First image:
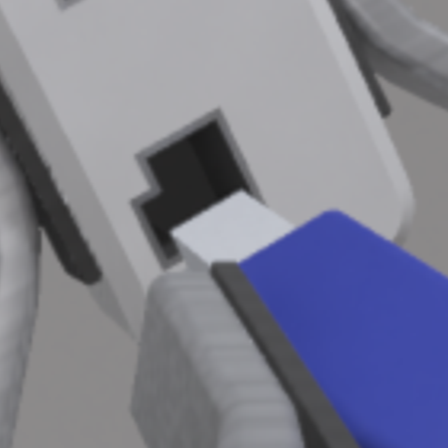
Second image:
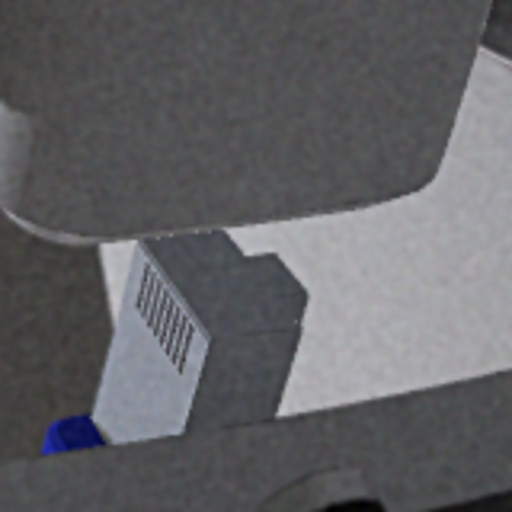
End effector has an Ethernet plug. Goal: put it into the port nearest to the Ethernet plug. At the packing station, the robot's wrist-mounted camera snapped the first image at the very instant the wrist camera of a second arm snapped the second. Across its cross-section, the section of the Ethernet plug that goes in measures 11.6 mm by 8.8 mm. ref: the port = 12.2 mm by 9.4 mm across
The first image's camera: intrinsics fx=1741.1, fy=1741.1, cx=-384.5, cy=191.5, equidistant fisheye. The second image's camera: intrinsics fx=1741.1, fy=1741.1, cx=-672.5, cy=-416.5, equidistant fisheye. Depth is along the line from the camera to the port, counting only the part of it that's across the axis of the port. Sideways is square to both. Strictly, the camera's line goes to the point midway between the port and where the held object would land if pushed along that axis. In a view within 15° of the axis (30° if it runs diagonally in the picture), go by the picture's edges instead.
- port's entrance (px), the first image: (210, 200)
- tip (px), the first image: (234, 272)
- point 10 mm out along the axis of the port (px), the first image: (246, 219)
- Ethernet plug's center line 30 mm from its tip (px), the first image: (382, 395)
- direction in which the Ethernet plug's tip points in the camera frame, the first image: [0.01, -0.22, 0.98]
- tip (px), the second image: (218, 280)
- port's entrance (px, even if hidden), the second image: (201, 104)
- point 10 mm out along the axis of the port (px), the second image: (163, 240)
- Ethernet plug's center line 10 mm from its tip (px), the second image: (183, 408)
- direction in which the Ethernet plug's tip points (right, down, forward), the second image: [0.00, -0.98, -0.20]
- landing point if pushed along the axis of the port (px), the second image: (265, 126)
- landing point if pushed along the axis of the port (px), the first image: (194, 246)
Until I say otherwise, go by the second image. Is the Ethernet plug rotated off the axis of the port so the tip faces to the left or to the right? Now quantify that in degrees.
left, 2.8 deg
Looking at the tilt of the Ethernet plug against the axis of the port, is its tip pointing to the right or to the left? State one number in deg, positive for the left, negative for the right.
2.8
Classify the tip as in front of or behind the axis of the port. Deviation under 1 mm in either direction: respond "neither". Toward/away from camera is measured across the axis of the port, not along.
neither
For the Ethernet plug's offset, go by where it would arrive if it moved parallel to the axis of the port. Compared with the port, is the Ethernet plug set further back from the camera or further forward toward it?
Further forward
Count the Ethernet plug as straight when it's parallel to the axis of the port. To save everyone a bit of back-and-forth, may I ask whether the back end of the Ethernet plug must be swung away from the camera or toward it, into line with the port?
Away
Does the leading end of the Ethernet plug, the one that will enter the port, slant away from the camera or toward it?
away
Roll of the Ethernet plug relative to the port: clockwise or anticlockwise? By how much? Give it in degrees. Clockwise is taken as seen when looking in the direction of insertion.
anticlockwise, 0.8 deg
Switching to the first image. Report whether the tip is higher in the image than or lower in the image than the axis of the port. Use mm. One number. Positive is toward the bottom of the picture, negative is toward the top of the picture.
4.1
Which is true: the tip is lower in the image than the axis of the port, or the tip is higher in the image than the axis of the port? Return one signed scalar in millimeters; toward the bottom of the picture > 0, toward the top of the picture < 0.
4.1
